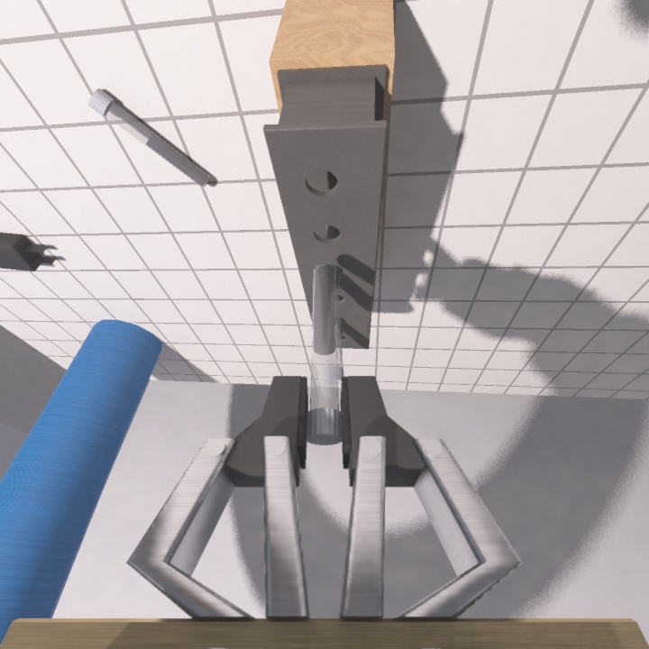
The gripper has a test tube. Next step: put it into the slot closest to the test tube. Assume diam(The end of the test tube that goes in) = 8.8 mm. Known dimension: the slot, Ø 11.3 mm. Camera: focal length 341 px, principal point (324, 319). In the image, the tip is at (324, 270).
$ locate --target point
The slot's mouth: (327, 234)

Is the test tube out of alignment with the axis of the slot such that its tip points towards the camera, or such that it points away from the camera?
Away

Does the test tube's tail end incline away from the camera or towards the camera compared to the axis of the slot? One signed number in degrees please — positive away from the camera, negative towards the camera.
-9

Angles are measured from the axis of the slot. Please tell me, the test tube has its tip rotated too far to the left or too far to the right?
Too far to the left.

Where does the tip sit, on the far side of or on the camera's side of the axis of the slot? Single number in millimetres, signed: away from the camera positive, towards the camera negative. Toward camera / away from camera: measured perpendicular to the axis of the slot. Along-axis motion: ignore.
5.9

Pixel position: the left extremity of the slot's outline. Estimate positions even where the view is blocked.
(313, 233)

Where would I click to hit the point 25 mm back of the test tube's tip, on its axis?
(324, 319)

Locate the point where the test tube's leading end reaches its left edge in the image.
(314, 269)

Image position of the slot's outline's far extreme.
(326, 243)

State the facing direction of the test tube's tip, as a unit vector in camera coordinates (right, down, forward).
[0.00, -0.81, 0.59]

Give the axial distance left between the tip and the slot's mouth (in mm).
13.8

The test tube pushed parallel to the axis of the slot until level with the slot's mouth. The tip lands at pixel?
(326, 244)
